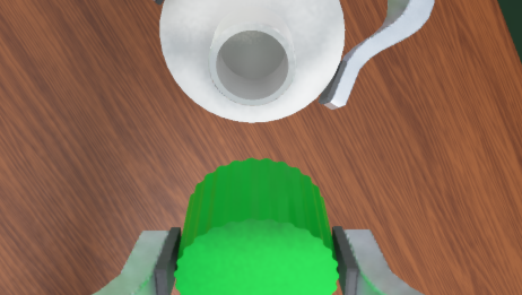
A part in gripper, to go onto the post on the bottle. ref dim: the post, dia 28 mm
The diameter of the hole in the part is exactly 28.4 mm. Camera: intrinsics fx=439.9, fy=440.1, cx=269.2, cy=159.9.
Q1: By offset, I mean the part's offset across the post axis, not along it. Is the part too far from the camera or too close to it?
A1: Too far from the camera, by 19.7 mm.

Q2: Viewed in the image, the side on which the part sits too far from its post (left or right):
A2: Right
